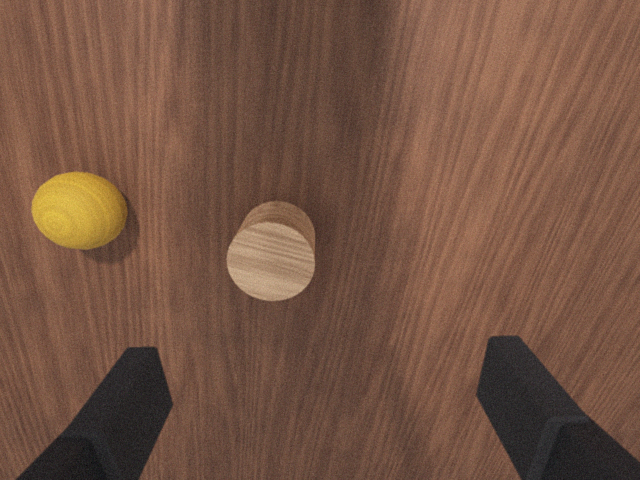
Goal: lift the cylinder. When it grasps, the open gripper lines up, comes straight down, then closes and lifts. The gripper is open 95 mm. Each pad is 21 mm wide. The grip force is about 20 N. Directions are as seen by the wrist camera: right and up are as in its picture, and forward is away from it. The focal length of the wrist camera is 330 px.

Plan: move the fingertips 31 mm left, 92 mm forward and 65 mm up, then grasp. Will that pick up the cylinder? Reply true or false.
false

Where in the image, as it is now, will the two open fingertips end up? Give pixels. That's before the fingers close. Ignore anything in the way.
(187, 199) and (351, 194)

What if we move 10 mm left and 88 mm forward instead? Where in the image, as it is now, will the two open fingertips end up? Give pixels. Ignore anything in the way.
(220, 312) and (387, 307)

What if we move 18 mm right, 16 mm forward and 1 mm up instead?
(238, 355) and (508, 347)

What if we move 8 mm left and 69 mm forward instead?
(213, 320) and (399, 315)

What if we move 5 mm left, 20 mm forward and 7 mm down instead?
(177, 373) and (439, 365)

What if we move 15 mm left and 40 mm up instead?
(116, 245) and (430, 235)

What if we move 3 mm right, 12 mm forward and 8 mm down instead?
(193, 386) and (472, 377)

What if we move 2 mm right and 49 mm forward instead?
(221, 332) and (433, 326)

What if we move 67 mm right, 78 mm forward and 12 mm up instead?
(357, 295) and (534, 290)
